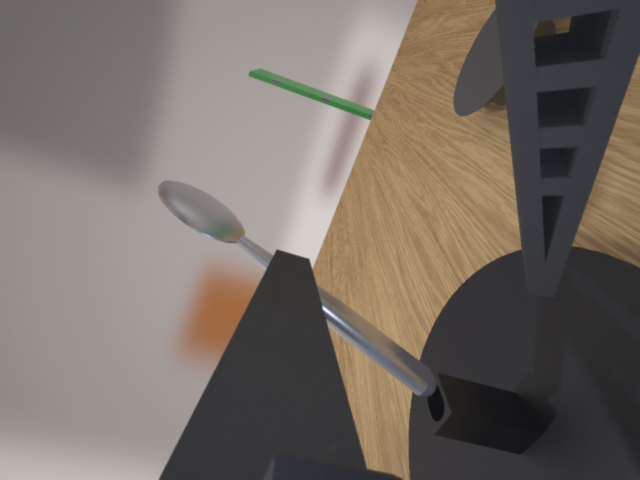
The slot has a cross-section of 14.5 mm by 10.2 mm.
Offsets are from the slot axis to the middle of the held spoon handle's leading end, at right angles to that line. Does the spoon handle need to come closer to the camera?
No.
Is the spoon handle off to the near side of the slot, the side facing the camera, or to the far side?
near
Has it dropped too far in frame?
No
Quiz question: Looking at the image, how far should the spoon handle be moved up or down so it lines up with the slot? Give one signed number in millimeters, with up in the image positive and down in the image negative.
-5 mm
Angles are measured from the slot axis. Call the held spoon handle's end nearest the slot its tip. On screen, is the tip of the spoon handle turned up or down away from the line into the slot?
down
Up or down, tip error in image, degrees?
Down 23°
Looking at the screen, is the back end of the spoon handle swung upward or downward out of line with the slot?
upward
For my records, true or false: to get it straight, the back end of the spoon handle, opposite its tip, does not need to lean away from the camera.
True
